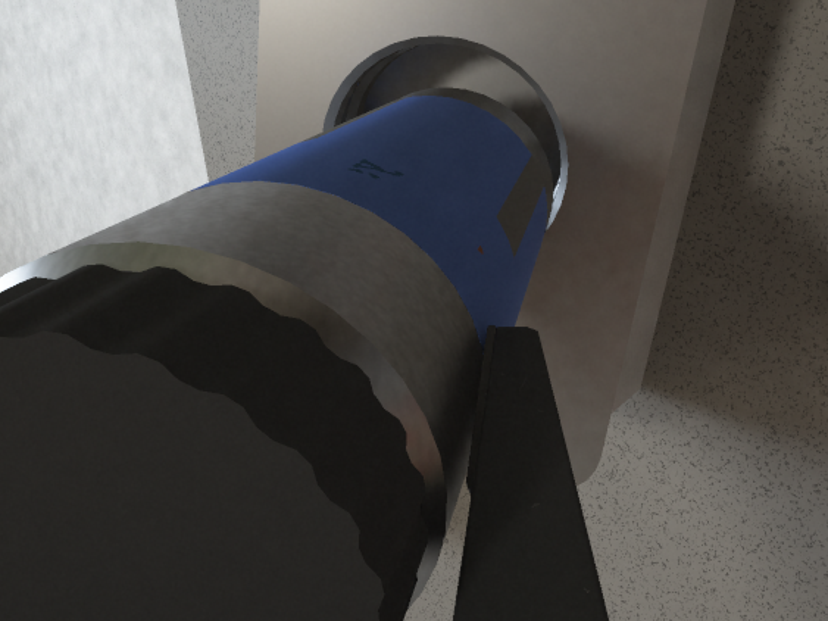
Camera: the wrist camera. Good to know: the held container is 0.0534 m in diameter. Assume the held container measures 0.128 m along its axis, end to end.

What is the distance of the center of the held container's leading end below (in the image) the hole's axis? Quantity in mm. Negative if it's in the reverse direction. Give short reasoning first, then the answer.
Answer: Leading end at [454, 187], hole at [445, 163]
Gap along the axis ≈ 2.2 mm
Pushed straight in, it lands at [456, 185]
Its miss has a component of 22.2 px toward the bottom of the picture
Scale that way ≈ 3.62 px/mm
Offset = 22.2 / 3.62 = 6.1 mm
=> 6.1
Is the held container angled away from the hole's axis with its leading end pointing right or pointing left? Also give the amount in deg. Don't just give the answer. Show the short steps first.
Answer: Leading end at [454, 187]
50 mm back along its center line: [393, 256]
If it were straight, that would be at [402, 256]
The difference has a component of 9.4 px left
At about 5.13 px/mm, that's 9.4 / 5.13 = 1.8 mm
Its back end leans asin(1.8 / 50) = 2° that way, so its leading end points right
=> right, 2°
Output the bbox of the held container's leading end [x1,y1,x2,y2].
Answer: [363, 94, 546, 272]
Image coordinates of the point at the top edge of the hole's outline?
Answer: [436, 44]
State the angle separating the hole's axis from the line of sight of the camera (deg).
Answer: 19°
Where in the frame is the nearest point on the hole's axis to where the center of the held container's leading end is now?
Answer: [443, 165]
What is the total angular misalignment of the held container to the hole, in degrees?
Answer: 2°
